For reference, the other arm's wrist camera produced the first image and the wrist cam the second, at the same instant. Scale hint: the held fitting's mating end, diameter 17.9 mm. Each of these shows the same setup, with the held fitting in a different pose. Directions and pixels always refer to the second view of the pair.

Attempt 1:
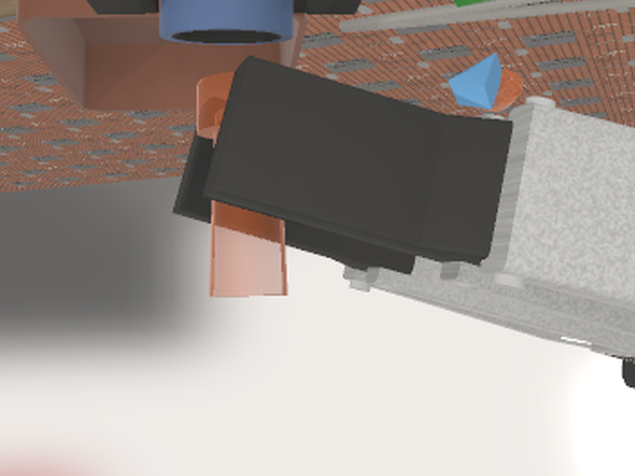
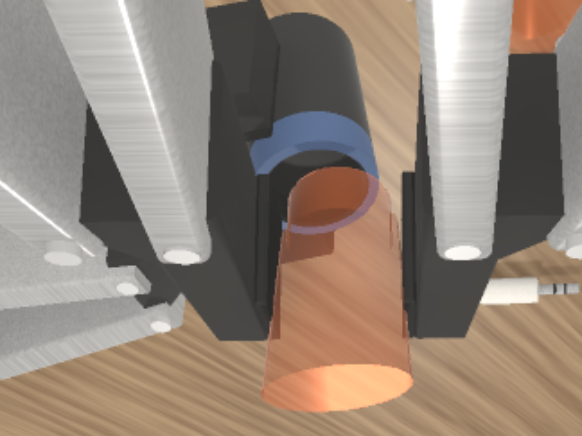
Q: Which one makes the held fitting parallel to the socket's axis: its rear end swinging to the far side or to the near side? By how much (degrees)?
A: Near side, 1°

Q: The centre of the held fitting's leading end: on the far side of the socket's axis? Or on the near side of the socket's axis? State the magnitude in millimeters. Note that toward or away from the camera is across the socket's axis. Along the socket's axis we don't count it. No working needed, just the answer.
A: Near side, 4.2 mm

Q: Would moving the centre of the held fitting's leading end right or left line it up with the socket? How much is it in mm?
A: Left, 3.9 mm

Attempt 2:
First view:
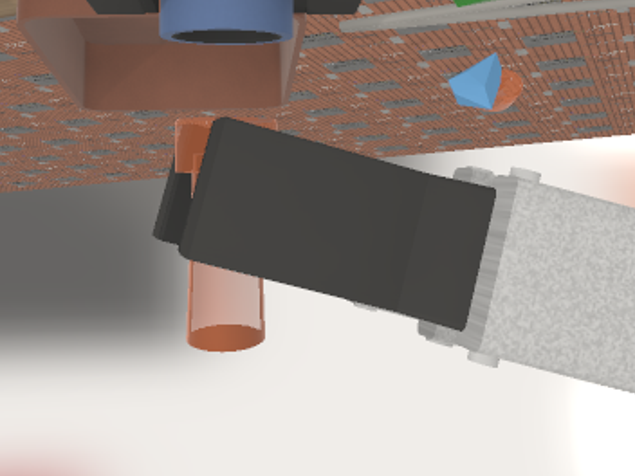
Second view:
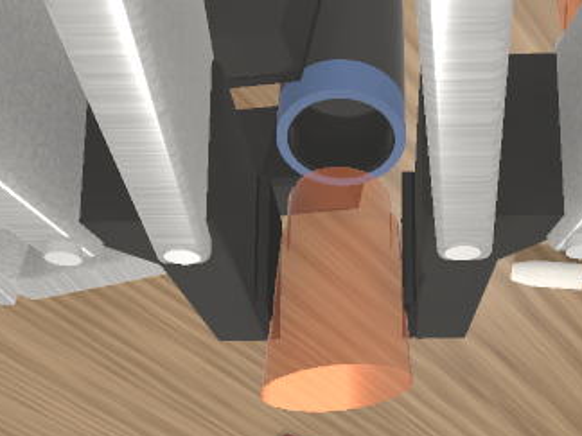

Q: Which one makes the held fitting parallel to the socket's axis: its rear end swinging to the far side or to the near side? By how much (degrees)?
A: 0°

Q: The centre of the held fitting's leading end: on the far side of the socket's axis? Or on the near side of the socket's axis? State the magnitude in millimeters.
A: 0.0 mm

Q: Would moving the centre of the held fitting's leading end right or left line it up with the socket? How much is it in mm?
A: Left, 0.1 mm
